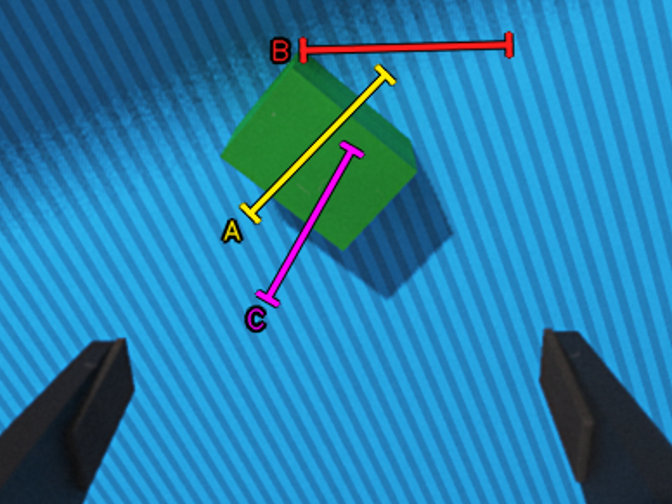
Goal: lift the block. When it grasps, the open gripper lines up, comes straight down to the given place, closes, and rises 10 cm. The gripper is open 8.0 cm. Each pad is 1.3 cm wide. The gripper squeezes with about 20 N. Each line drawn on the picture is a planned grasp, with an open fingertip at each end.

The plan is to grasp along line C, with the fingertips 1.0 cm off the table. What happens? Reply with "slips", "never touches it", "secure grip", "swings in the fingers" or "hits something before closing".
hits something before closing
